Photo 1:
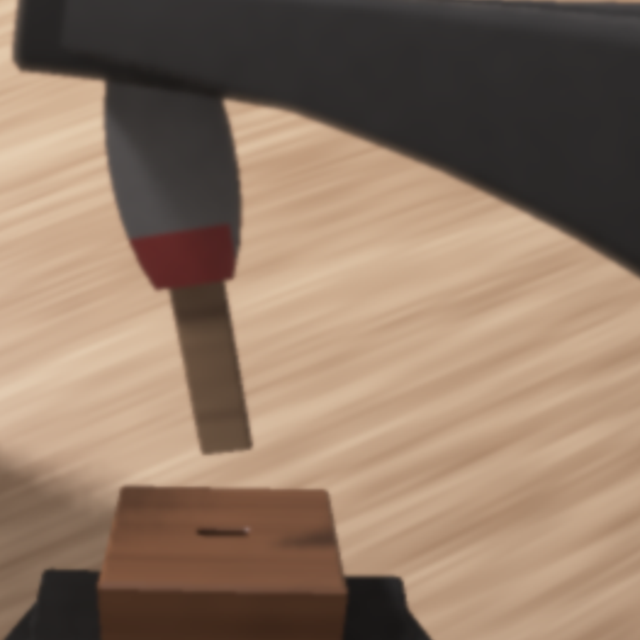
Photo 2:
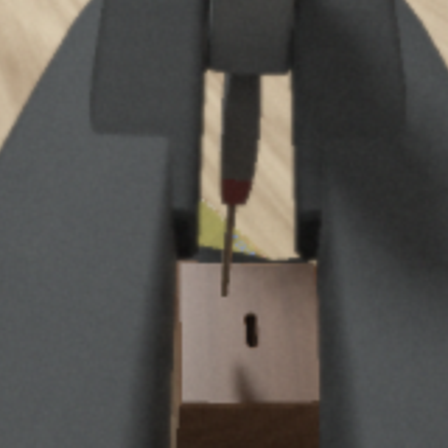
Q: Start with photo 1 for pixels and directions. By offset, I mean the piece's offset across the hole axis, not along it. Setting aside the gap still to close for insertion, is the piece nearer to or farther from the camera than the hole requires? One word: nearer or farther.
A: nearer

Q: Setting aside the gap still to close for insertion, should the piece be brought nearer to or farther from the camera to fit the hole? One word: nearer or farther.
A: farther

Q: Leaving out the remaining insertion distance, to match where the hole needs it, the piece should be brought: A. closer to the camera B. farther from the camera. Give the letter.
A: B

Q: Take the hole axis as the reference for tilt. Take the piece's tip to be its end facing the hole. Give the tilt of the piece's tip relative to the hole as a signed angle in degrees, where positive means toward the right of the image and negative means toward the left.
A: +10°

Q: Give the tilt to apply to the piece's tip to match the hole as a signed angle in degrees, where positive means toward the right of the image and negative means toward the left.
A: -10°
